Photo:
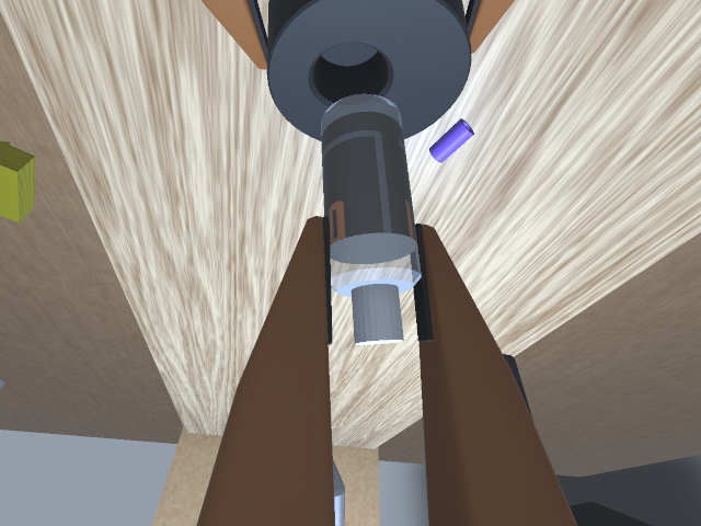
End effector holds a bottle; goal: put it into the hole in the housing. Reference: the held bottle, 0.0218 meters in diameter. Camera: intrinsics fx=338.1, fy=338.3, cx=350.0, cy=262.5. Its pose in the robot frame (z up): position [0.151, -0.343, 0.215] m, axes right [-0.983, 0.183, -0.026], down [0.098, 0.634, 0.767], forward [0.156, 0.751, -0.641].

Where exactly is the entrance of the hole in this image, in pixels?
[351, 80]

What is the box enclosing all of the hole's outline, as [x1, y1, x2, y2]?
[312, 46, 389, 108]

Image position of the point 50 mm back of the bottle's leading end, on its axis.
[375, 298]

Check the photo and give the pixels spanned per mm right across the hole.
3.1

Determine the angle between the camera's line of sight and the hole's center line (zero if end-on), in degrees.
45°

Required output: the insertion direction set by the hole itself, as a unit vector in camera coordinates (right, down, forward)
[-0.05, -0.96, 0.28]

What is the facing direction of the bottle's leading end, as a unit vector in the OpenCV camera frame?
[-0.06, -0.95, 0.30]

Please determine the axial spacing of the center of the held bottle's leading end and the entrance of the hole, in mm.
22.7 mm

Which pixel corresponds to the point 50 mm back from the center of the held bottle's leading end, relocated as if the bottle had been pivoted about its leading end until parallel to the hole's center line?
[372, 299]

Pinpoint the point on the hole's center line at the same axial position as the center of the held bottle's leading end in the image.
[354, 141]

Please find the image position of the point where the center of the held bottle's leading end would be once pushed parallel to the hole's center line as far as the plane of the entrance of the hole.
[355, 54]

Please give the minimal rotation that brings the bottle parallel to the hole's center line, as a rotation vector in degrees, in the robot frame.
[-1, 1, 0]

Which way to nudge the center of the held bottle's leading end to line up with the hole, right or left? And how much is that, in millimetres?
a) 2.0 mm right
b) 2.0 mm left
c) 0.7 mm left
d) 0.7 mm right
b

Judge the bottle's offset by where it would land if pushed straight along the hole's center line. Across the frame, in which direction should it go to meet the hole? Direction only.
left

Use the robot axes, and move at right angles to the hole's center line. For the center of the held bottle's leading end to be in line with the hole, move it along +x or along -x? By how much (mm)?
+x, 3.1 mm

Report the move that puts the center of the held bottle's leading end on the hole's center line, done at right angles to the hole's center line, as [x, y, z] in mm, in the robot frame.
[3.1, 8.4, -3.7]

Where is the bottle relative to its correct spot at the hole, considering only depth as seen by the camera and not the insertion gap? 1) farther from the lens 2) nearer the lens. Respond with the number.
2

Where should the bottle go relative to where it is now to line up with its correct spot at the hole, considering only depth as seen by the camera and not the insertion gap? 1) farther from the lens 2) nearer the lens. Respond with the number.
1

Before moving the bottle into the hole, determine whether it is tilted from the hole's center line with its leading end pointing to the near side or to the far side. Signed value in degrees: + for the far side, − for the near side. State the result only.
1

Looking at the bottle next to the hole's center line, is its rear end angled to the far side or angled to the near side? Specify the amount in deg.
near side, 1°

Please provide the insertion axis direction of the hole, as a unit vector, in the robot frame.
[0.00, -0.40, -0.91]
